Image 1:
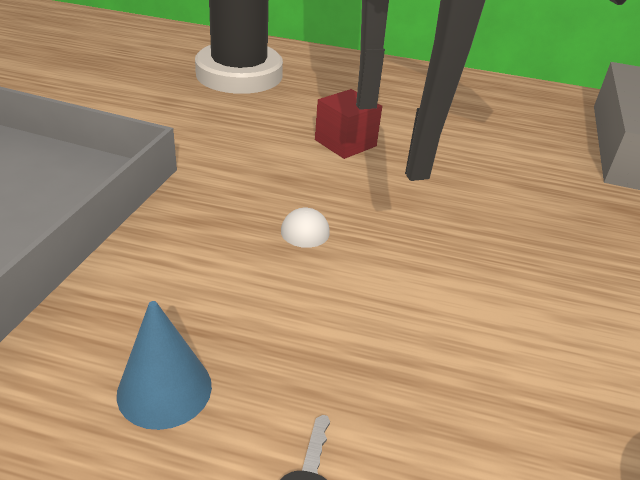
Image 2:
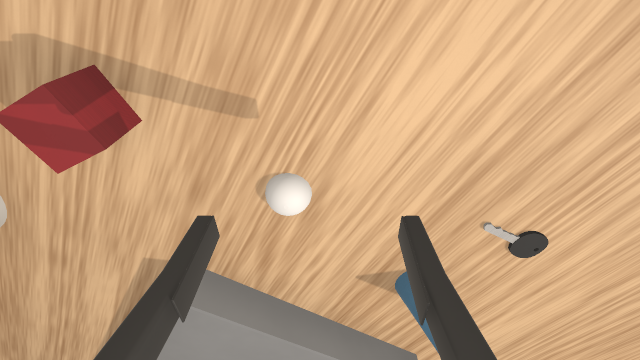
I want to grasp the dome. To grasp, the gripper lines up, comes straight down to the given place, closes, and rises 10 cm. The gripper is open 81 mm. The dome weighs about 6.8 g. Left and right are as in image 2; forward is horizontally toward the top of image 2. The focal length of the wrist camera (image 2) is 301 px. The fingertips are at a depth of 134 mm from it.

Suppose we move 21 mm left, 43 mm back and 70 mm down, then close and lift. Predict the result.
It slips out of the fingers as they lift.
